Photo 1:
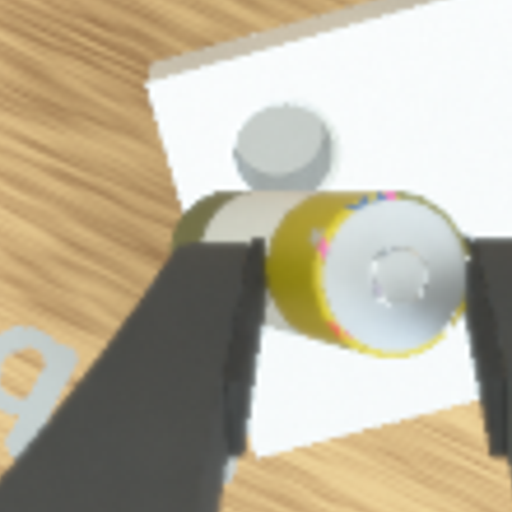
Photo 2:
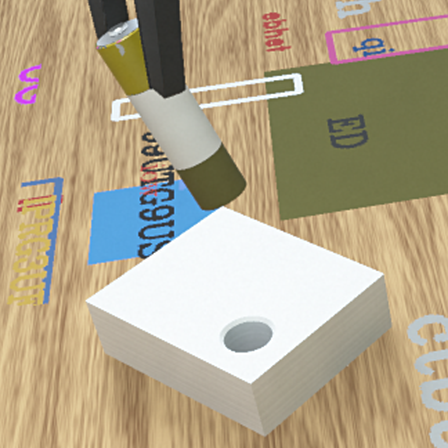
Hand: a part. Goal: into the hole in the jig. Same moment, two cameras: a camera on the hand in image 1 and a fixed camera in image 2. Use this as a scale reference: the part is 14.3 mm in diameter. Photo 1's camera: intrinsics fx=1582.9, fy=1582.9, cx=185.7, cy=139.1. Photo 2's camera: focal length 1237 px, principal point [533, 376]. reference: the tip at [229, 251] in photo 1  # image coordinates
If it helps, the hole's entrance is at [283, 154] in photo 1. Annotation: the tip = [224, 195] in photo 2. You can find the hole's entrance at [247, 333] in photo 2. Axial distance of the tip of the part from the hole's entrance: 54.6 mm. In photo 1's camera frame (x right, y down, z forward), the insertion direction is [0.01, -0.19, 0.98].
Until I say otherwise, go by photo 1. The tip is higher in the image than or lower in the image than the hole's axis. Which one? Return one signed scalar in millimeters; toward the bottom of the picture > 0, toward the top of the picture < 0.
0.4
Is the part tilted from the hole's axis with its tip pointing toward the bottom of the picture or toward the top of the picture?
down
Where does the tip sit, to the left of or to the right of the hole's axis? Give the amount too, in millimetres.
8.8 mm left
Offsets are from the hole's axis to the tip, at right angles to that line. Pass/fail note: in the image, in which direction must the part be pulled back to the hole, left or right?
Right
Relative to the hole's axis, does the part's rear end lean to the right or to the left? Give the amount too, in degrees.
15° right
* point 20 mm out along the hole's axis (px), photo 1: [290, 183]
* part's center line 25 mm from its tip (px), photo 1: [299, 261]
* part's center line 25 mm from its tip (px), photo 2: [174, 117]
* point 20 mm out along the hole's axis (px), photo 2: [233, 282]
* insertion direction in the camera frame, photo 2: [0.05, 0.74, 0.68]
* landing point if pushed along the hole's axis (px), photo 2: [263, 347]
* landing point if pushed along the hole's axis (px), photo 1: [224, 157]
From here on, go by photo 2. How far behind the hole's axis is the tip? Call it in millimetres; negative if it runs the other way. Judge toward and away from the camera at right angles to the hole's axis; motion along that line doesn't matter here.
-8.1
